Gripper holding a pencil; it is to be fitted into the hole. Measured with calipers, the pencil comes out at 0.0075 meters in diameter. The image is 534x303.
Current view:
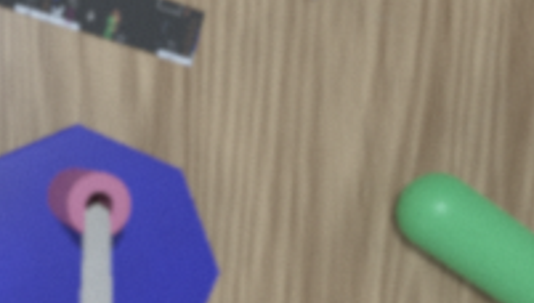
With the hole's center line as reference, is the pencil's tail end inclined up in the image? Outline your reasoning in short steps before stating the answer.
Leading end at (97, 204)
50 mm back along its center line: (96, 271)
If it were straight, that would be at (137, 218)
The difference has a component of 53.2 px down in the image
At about 4.27 px/mm, that's 53.2 / 4.27 = 12.5 mm
Its tail end leans asin(12.5 / 50) = 14° that way, so its leading end points up in the image
=> No

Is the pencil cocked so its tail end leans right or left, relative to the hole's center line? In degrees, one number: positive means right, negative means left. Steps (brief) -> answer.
Leading end at (97, 204)
50 mm back along its center line: (96, 271)
If it were straight, that would be at (137, 218)
The difference has a component of 38.3 px left
At about 4.19 px/mm, that's 38.3 / 4.19 = 9.1 mm
Its tail end leans asin(9.1 / 50) = 10° that way, so its leading end points right
=> -10

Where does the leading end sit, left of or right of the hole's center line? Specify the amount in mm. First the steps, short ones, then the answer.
Leading end at (97, 204), hole at (99, 205)
Gap along the axis ≈ 4.0 mm
Pushed straight in, it lands at (95, 203)
Its miss has a component of 4.5 px left
Scale that way ≈ 3.4 px/mm
Offset = 4.5 / 3.4 = 1.3 mm
=> Left, 1.3 mm

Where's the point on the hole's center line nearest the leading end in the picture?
(102, 206)
